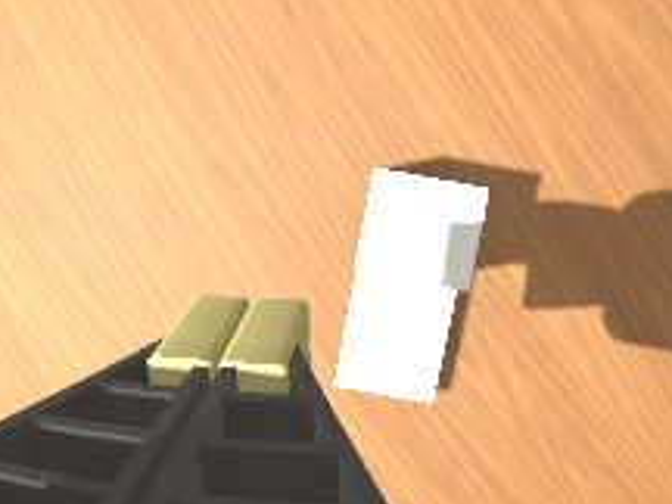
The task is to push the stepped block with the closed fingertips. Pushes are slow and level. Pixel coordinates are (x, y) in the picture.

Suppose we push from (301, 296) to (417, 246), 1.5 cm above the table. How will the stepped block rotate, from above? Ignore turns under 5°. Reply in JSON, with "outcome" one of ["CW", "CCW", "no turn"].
{"outcome": "CW"}
